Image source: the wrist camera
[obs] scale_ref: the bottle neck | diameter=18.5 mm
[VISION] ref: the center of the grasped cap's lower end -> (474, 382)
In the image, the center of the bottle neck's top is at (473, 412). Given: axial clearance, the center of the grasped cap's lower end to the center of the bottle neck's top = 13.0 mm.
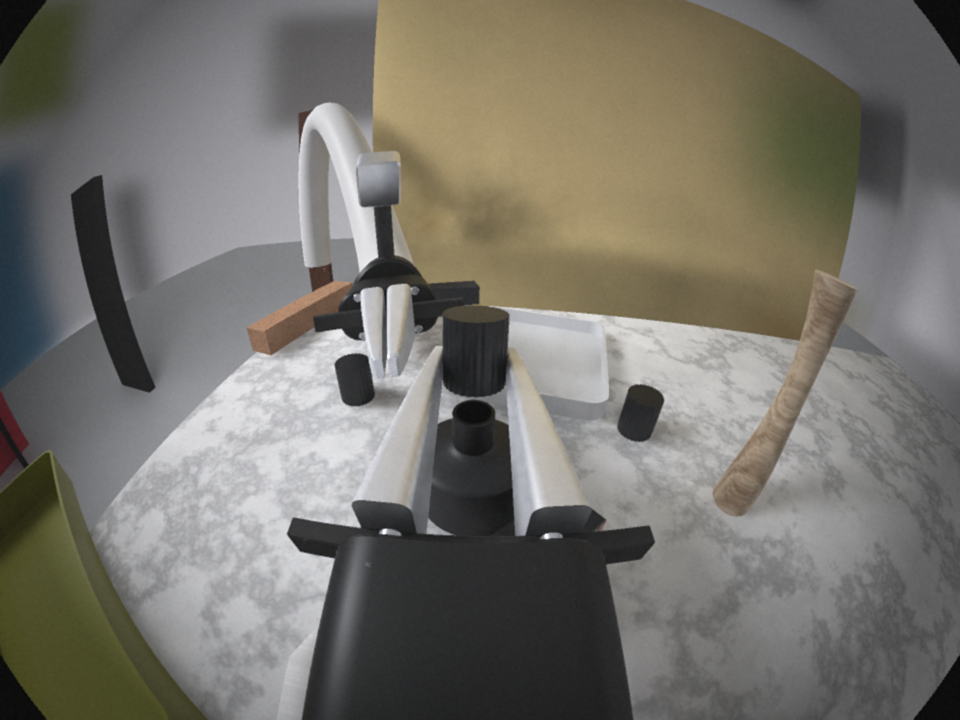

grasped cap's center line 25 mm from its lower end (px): (475, 324)
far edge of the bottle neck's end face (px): (474, 399)
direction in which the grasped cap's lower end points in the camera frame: [-0.03, 0.92, 0.38]
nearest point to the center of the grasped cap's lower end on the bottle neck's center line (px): (474, 386)
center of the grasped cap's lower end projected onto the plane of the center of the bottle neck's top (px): (473, 407)
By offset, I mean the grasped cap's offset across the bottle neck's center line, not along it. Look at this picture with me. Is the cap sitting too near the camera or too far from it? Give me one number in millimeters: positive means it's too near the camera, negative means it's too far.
-3.1 mm
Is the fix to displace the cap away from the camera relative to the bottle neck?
No
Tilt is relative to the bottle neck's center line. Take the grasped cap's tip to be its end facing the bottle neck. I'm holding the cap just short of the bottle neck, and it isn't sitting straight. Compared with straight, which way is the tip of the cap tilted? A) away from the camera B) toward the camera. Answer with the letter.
B
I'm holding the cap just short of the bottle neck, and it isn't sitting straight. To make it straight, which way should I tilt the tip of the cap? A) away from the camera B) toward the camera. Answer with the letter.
A
